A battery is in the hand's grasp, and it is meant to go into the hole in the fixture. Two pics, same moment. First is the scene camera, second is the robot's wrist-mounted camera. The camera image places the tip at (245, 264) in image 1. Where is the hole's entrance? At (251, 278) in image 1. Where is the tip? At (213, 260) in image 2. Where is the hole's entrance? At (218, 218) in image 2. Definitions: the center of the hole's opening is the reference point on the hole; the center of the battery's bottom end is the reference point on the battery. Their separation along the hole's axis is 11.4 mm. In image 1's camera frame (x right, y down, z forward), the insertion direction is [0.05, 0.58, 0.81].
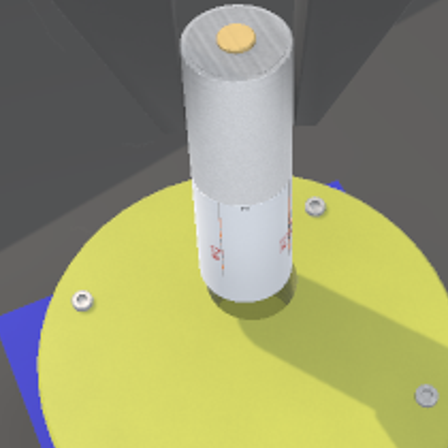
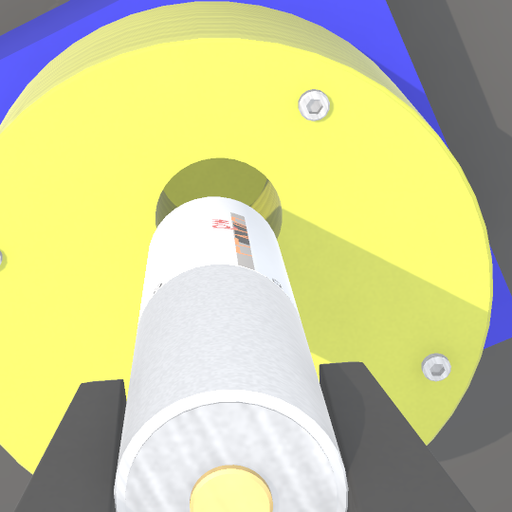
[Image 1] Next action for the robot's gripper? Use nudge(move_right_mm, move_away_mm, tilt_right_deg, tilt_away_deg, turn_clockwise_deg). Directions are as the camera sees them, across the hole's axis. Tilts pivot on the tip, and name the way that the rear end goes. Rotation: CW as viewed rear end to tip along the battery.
nudge(1.3, 2.5, 1, -7, 0)
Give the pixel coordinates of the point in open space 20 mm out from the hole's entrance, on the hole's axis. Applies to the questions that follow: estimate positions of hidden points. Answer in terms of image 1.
(251, 236)
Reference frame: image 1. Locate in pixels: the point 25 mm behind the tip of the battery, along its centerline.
(242, 195)
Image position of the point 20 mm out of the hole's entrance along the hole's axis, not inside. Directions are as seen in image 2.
(224, 268)
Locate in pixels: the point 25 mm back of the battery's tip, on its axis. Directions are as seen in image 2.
(217, 317)
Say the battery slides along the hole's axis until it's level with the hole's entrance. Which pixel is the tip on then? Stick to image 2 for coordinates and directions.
(211, 231)
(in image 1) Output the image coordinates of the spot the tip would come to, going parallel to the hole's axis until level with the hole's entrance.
(246, 288)
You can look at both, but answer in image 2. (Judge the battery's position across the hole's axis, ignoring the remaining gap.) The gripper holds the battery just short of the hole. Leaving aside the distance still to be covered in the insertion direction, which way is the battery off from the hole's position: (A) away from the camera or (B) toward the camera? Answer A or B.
A
